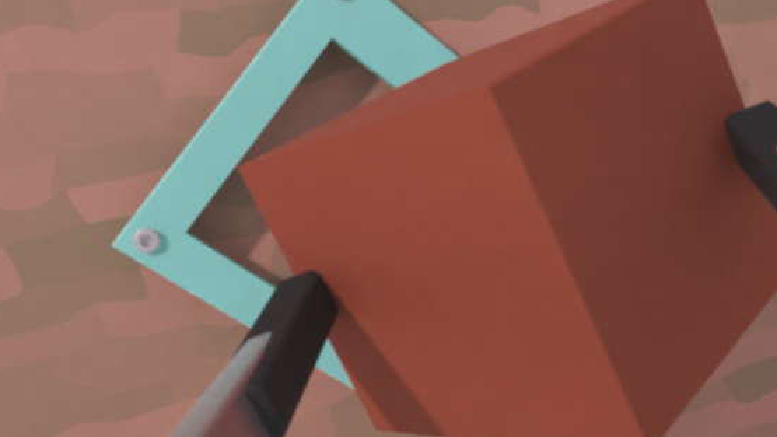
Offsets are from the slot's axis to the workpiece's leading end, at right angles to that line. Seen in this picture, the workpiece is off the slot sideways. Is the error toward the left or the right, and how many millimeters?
Toward the right, 2.5 mm
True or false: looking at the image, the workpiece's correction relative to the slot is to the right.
False
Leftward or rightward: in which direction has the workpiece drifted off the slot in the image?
Rightward
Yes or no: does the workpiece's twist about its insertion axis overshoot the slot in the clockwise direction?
Yes
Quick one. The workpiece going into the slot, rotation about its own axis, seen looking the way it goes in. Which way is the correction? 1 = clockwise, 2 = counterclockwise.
2
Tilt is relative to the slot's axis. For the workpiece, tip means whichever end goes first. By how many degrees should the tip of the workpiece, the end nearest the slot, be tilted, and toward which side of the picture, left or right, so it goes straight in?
23° to the right
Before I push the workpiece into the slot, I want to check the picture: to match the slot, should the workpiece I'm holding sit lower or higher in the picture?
higher
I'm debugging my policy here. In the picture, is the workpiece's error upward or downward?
Downward
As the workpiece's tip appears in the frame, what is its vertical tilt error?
Tip tilted down
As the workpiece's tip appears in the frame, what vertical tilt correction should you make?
Tip tilted up
